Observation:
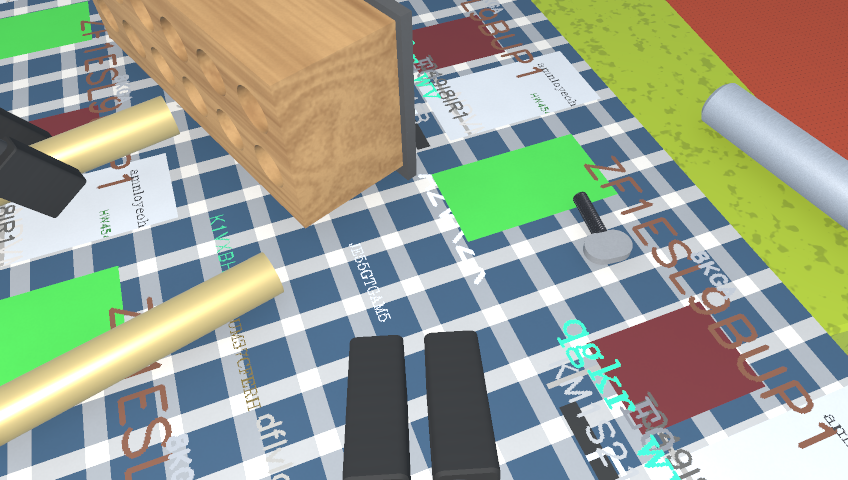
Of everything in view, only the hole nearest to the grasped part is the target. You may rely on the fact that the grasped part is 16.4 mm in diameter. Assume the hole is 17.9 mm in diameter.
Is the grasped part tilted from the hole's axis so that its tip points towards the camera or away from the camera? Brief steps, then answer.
If it were straight, the grasped part would be seen about 79° from end-on
It's seen about 86° from end-on
Its back end leans 86 - 79 = 7° away from the camera, so its tip points towards the camera
Final answer: towards

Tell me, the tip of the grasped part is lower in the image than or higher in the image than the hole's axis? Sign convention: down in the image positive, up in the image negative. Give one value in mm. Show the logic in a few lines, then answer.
Tip at [170, 114], hole at [195, 96]
Gap along the axis ≈ 12.1 mm
Pushed straight in, it lands at [197, 101]
Its miss has a component of 5.0 px down in the image
Scale that way ≈ 2.61 px/mm
Offset = 5.0 / 2.61 = 1.9 mm
Final answer: 1.9

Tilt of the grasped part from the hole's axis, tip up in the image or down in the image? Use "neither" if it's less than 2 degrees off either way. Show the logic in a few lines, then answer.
Tip at [170, 114]
30 mm back along its center line: [95, 144]
If it were straight, that would be at [99, 150]
The difference has a component of 7.6 px up in the image
At about 2.78 px/mm, that's 7.6 / 2.78 = 2.7 mm
Its back end leans asin(2.7 / 30) = 5° that way, so its tip points down in the image
Final answer: down

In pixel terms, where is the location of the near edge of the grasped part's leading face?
[171, 114]

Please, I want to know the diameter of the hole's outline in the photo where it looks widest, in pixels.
47

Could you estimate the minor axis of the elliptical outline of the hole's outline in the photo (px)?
11

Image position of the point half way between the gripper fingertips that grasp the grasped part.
[51, 173]

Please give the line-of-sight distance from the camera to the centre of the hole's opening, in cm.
28.3 cm

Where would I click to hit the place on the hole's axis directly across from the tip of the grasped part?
[168, 110]
